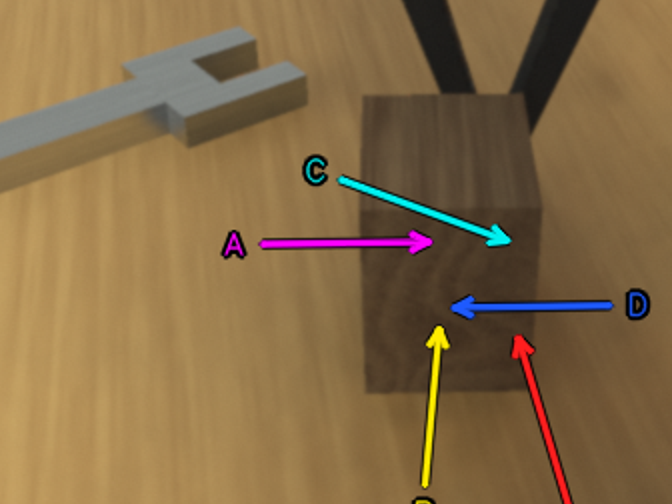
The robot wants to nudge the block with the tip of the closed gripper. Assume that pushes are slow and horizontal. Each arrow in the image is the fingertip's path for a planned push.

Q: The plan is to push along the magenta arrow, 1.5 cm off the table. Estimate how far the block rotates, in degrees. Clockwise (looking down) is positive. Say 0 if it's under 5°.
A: 41

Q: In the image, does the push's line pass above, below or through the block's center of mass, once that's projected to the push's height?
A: Above it

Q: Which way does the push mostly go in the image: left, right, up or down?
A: right

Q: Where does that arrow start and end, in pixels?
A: From [263, 244] to [428, 241]
